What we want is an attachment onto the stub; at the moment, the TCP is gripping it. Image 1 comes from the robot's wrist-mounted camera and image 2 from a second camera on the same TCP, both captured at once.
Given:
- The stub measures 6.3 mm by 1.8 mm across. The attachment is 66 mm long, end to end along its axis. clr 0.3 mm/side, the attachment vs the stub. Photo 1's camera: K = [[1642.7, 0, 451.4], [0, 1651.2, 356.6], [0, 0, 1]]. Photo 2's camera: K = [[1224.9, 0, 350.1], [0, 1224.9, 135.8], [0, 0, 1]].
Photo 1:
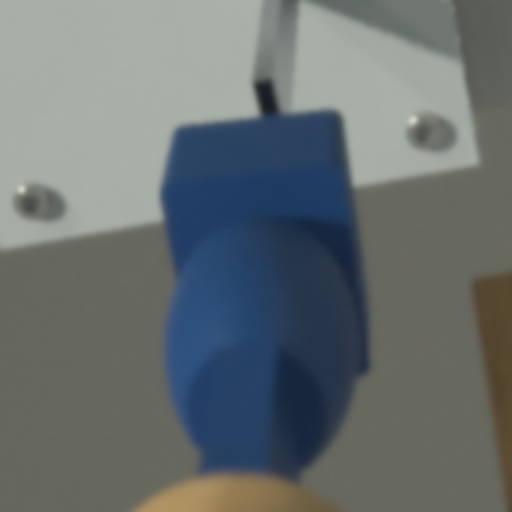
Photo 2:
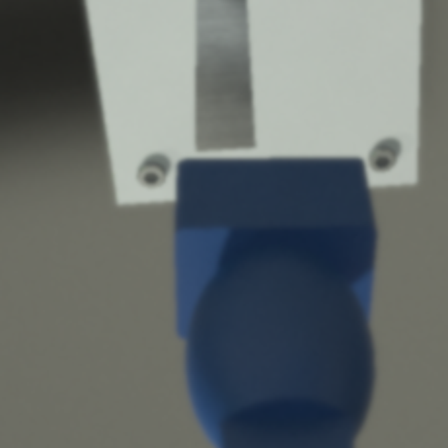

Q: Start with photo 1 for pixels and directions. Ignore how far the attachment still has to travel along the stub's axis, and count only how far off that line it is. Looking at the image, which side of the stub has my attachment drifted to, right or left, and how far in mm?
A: Right, 1 mm
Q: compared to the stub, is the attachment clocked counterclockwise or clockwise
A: clockwise
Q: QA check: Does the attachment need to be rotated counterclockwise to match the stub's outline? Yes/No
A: Yes
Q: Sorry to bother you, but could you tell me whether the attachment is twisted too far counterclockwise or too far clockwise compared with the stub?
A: Clockwise
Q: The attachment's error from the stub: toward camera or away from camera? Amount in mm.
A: Away from camera, 4 mm.
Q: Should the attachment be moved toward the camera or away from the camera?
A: toward the camera
